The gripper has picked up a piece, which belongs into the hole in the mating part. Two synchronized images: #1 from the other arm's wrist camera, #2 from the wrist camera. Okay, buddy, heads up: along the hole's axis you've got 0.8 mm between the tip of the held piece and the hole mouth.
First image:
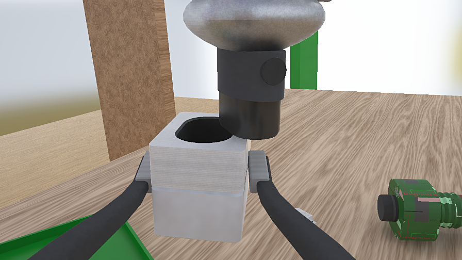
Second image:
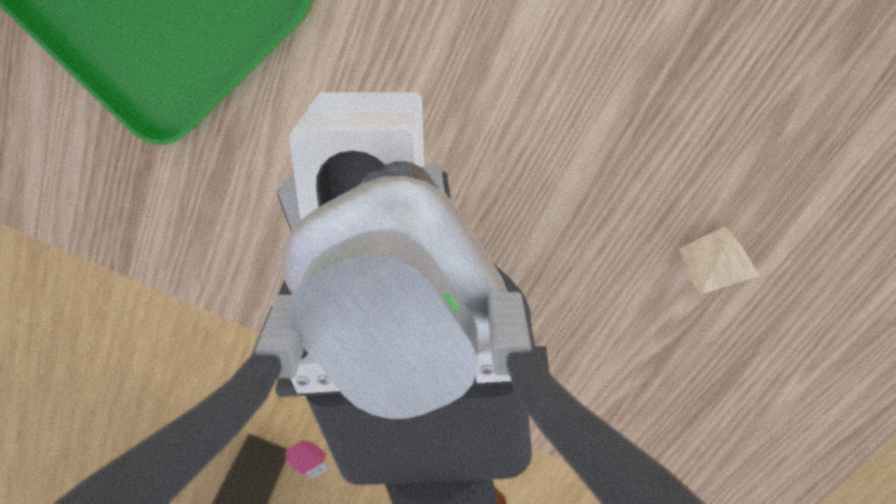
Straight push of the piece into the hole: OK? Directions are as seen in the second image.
No. Twist the piece 29.6° clockwise, as seen from its tail end. Move the piece 15.5 mm left and 5.1 mm to the far side. Then push it straight in.

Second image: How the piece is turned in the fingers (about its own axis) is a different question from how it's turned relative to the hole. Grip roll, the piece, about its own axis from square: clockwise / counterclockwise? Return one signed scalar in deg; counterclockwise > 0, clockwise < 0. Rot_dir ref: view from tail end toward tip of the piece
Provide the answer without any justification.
29.6
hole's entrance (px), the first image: (207, 128)
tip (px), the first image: (247, 128)
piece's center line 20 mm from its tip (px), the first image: (249, 77)
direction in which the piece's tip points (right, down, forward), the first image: [0.00, 0.95, 0.31]
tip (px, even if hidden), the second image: (414, 207)
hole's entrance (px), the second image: (357, 207)
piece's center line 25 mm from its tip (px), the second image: (404, 250)
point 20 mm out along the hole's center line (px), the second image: (345, 241)
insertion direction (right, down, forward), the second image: [0.03, -0.50, 0.87]
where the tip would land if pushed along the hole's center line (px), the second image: (414, 205)
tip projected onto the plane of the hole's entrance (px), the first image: (247, 130)

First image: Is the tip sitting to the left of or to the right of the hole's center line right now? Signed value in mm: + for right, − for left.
16.3

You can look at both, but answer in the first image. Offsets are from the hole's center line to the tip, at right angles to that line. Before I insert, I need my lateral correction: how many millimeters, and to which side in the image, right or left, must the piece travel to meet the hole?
16.3 mm, left
